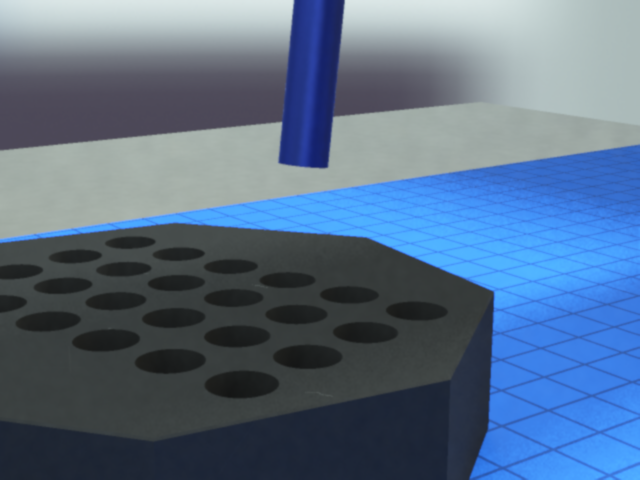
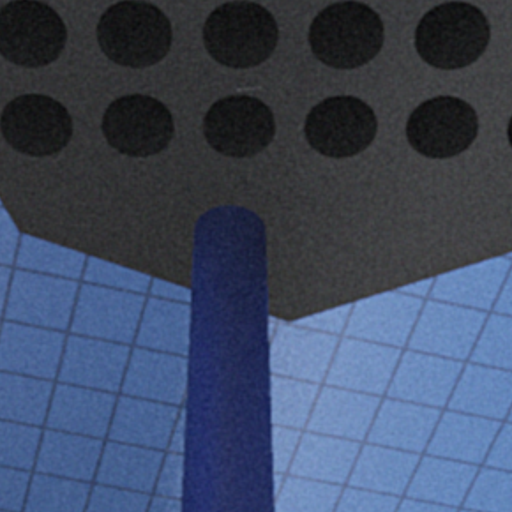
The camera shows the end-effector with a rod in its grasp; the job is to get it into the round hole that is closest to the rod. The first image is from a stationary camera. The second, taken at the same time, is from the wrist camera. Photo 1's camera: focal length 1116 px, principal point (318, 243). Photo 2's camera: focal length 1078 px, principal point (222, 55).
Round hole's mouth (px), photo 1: (287, 280)
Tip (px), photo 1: (303, 165)
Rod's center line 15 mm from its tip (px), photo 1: (311, 84)
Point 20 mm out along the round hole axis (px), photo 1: (287, 177)
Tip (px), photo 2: (229, 232)
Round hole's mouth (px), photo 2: (239, 126)
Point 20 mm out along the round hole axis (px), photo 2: (240, 203)
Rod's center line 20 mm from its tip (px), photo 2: (229, 354)
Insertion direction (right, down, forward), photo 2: [0.00, -0.45, 0.89]
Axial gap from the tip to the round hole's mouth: 22 mm
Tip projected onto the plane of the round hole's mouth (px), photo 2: (229, 143)
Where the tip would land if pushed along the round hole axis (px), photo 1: (303, 278)

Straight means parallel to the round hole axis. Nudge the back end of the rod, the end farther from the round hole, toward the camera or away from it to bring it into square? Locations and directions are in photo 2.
Toward the camera

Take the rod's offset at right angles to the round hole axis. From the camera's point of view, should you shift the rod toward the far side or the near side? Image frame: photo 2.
The near side

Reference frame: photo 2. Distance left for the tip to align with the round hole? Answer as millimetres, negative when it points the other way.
-1

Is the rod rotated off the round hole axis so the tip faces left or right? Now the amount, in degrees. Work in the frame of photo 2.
Right, 1°
